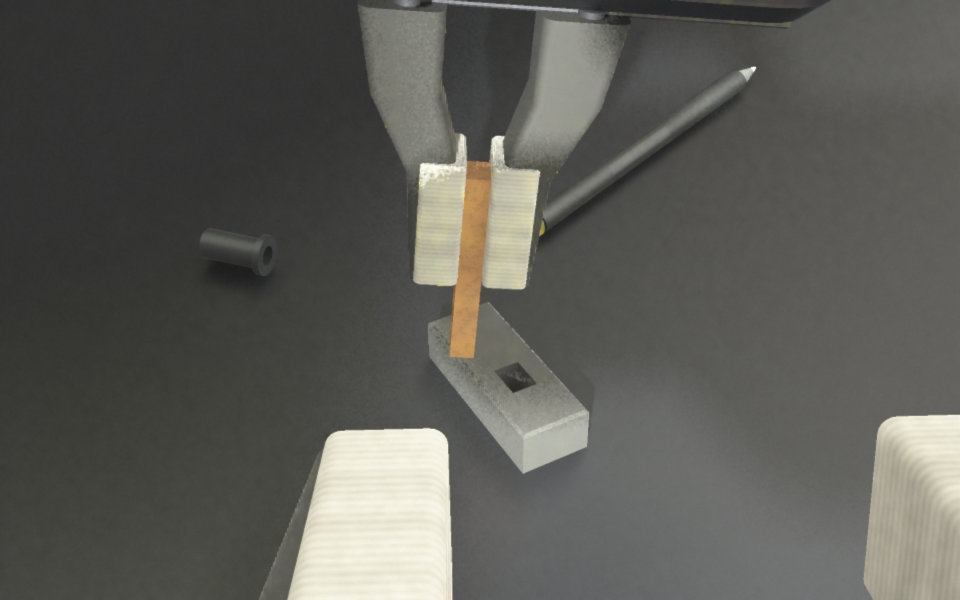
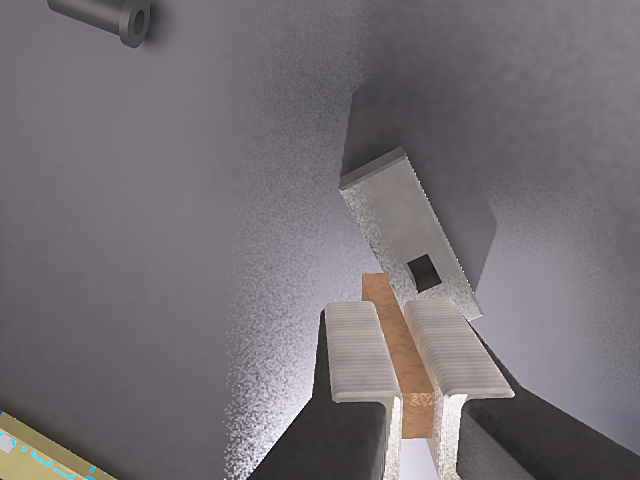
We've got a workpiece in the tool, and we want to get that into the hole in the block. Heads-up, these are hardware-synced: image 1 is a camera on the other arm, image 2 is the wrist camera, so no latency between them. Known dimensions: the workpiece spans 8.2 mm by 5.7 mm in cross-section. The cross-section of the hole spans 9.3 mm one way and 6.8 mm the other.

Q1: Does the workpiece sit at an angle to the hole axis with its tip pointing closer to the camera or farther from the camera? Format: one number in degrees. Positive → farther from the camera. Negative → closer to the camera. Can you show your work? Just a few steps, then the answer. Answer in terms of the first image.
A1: If it were straight, the workpiece would be seen about 49° from end-on
It's seen about 53° from end-on
Its rear end leans 53 - 49 = 4° farther from the camera, so its tip points closer to the camera
=> -4
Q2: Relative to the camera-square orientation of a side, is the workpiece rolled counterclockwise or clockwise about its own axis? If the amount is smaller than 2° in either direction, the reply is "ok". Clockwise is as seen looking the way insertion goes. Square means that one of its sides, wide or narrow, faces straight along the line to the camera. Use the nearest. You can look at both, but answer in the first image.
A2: counterclockwise
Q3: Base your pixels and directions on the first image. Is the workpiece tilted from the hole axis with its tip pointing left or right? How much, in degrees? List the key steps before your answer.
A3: Tip at [461, 347]
30 mm back along its center line: [471, 240]
If it were straight, that would be at [459, 245]
The difference has a component of 12.2 px right
At about 4.46 px/mm, that's 12.2 / 4.46 = 2.7 mm
Its rear end leans asin(2.7 / 30) = 5° that way, so its tip points left
=> left, 5°
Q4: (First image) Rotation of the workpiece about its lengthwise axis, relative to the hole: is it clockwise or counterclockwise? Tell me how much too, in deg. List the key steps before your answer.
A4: Across its tip, its midline runs from [449, 346] to [473, 347]
Matched to the hole, that would run from [451, 349] to [471, 344]
So it's rolled about 28° clockwise
=> clockwise, 28°
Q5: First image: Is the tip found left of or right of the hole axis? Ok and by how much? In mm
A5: left, 13.0 mm
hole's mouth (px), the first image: [515, 377]
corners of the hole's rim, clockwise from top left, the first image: [493, 370], [517, 361], [537, 383], [513, 393]
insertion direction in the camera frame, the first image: [0.01, 0.78, 0.62]
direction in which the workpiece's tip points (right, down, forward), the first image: [-0.08, 0.82, 0.57]
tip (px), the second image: [373, 289]
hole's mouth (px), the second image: [422, 273]
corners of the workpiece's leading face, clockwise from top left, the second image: [361, 273], [385, 273], [384, 304], [361, 304]
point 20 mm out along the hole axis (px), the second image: [434, 312]
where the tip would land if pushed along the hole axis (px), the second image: [372, 272]
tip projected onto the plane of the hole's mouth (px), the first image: [462, 377]
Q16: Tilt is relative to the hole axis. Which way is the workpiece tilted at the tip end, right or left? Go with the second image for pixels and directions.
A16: Left
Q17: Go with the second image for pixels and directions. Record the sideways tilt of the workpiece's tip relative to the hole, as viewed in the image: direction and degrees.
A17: Left, 6°
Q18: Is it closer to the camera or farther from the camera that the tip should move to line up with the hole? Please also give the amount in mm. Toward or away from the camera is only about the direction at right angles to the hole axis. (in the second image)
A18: farther, 3.0 mm
